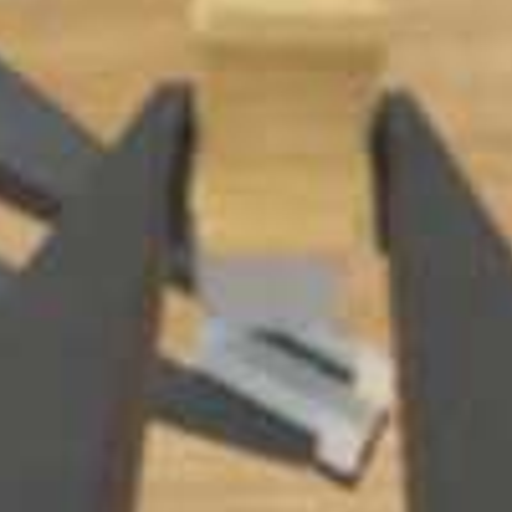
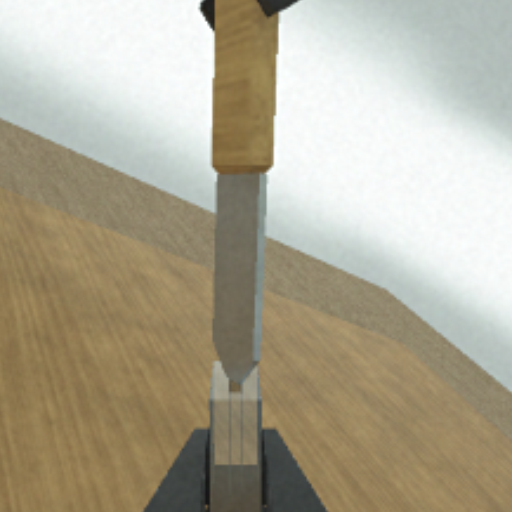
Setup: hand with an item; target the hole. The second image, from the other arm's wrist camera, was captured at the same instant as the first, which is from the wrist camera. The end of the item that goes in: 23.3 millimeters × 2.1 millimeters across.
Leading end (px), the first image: (265, 328)
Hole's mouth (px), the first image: (293, 348)
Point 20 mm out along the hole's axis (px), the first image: (296, 311)
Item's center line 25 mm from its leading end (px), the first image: (269, 286)
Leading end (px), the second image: (234, 380)
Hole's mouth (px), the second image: (235, 378)
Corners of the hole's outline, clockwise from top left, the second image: (229, 365), (241, 365), (241, 393), (229, 393)
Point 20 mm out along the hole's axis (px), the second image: (235, 304)
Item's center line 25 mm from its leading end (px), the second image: (237, 284)
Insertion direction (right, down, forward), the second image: [0.00, 0.98, 0.19]
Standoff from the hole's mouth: 1.3 mm
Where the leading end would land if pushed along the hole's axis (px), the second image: (234, 385)
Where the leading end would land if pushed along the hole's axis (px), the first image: (265, 330)
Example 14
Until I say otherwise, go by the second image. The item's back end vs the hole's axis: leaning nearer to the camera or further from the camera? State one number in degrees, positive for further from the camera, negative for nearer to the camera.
2
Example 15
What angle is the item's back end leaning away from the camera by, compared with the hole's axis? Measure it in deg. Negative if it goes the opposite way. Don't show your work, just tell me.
2
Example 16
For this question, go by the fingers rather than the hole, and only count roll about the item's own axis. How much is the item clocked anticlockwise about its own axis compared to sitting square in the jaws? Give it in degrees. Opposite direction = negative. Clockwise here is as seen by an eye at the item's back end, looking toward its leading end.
0
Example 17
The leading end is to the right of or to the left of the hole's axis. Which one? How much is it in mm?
Left, 0.3 mm
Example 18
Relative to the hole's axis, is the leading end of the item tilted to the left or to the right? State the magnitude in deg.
Left, 2 degrees
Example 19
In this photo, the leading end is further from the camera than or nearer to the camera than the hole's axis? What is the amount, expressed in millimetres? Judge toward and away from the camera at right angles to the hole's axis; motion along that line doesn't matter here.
Nearer, 5.9 mm
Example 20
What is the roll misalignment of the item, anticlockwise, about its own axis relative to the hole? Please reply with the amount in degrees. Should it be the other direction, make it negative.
27
